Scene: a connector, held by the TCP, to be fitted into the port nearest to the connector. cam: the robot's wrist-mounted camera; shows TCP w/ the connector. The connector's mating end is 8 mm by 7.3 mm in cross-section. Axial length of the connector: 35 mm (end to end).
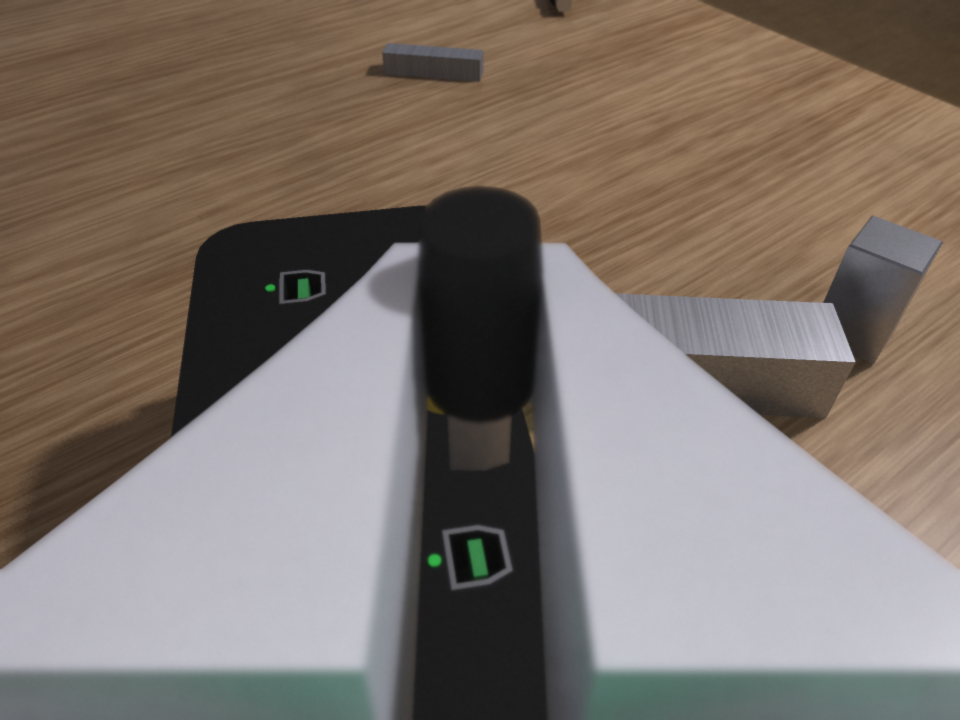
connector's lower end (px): [479, 445]
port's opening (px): [477, 554]
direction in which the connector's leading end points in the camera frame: [0.00, 0.70, 0.72]
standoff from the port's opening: 30 mm
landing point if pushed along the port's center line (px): [478, 562]

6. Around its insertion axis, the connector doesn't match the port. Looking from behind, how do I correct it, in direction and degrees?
Counter-clockwise by 10°

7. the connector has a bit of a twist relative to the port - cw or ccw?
cw

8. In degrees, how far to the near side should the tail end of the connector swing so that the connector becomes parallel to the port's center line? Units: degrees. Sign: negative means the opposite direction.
0

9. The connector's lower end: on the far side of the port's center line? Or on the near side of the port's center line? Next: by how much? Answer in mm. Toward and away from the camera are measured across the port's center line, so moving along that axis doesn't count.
near side, 1 mm

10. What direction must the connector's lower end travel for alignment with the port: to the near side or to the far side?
far side
